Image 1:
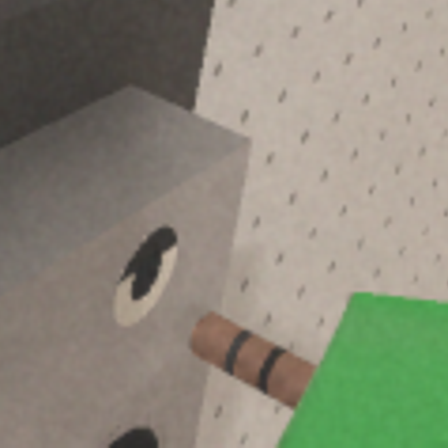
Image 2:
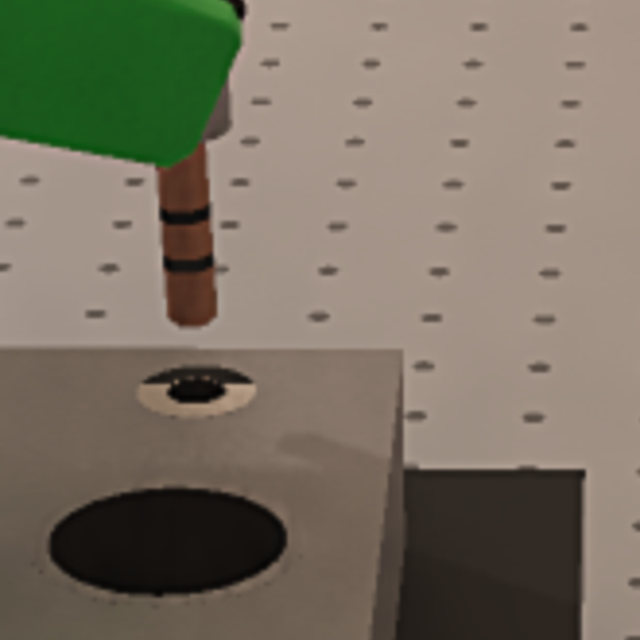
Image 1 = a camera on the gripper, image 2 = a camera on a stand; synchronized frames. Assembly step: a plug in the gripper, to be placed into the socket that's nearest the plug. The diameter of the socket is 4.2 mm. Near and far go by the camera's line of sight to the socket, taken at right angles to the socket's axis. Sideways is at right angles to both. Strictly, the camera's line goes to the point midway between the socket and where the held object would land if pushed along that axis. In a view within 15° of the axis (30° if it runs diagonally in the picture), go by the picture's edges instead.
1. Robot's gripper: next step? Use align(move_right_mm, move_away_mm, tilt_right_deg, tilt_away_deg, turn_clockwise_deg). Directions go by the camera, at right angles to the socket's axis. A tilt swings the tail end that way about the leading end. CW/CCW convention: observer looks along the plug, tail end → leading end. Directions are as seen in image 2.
align(0.1, 2.4, 2, -2, 0)

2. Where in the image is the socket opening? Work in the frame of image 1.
[146, 275]

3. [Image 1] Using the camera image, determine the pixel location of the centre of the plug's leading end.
[199, 331]

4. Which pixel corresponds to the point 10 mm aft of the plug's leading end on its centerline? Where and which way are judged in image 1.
[291, 380]

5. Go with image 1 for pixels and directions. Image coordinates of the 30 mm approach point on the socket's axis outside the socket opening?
[437, 426]

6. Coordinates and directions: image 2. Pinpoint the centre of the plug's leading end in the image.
[193, 321]

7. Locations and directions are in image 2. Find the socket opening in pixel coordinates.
[196, 391]

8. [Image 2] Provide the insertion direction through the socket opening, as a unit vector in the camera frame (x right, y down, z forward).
[0.05, 0.84, 0.55]

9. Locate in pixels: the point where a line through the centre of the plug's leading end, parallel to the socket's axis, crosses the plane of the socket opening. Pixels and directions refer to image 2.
[195, 406]

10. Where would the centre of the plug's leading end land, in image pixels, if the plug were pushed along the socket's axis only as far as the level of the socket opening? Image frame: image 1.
[142, 300]
